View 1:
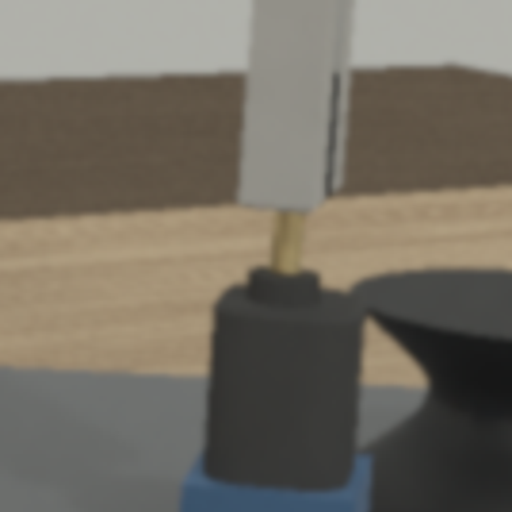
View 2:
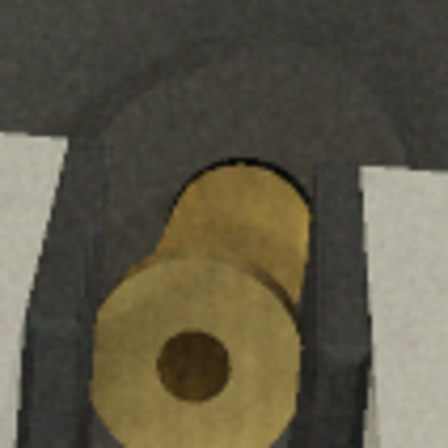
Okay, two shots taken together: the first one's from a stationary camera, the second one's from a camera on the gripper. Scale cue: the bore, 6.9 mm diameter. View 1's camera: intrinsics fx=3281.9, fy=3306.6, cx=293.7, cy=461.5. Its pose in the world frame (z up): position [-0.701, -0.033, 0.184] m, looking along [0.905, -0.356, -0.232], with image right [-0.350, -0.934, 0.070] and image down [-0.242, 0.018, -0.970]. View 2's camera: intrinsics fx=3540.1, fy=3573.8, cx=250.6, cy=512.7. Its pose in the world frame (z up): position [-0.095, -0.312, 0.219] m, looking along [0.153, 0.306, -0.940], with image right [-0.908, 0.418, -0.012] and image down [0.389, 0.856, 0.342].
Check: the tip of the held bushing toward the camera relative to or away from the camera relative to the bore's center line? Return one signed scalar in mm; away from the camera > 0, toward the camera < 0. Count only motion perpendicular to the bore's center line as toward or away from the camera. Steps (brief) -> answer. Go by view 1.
View 1: tip at (284, 270), bore at (284, 272)
View 2: tip at (241, 235), bore at (242, 232)
Let g be the gap along the axis, d the offset away from view 1's camera, and s the offset to the right in view 1
s ≈ 0.0 mm
In view 1 it looks 0.4 mm out along the axis: 0.98 g + 0.18 d = 0.4
In view 2 it looks -0.1 mm across the axis (right is positive): -0.99 d - 0.11 s = -0.1
Solving: g = 0.4 mm, d = 0.1 mm
Final answer: +0.1

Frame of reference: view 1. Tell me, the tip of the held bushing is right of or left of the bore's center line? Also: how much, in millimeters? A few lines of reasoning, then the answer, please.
Tip at (284, 270), bore at (284, 272)
Gap along the axis ≈ 0.4 mm
Pushed straight in, it lands at (284, 272)
Its miss has a component of 0.2 px left
Scale that way ≈ 4.82 px/mm
Offset = 0.2 / 4.82 = 0.0 mm
Final answer: 0.0 mm

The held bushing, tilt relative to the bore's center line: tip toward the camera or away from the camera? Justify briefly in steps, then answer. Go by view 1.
If it were straight, the held bushing would be seen about 80° from end-on
It's seen about 84° from end-on
Its back end leans 84 - 80 = 4° away from the camera, so its tip points toward the camera
Final answer: Toward

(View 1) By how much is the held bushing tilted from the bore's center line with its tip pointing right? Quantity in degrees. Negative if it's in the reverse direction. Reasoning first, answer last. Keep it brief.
Tip at (284, 270)
10 mm back along its center line: (289, 222)
If it were straight, that would be at (287, 222)
The difference has a component of 1.0 px right
At about 4.84 px/mm, that's 1.0 / 4.84 = 0.2 mm
Its back end leans asin(0.2 / 10) = 1° that way, so its tip points left
Final answer: -1

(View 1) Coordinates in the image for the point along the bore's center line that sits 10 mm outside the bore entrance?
(288, 224)

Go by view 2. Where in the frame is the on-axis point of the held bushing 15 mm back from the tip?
(207, 328)

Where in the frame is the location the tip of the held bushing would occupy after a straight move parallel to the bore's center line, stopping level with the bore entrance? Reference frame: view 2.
(241, 233)
